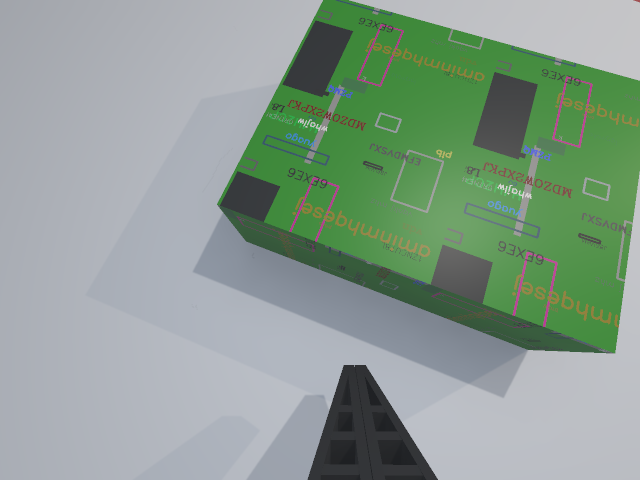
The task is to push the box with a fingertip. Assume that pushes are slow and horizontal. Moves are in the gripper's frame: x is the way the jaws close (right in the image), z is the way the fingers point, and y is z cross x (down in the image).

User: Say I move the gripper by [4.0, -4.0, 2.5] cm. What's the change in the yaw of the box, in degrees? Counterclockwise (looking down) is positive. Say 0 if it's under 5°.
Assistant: 13

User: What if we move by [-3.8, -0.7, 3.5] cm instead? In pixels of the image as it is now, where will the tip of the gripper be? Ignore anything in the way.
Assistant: [263, 311]

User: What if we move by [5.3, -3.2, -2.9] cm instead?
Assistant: [592, 345]

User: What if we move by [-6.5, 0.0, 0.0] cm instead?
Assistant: [167, 377]

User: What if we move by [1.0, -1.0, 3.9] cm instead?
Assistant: [369, 300]
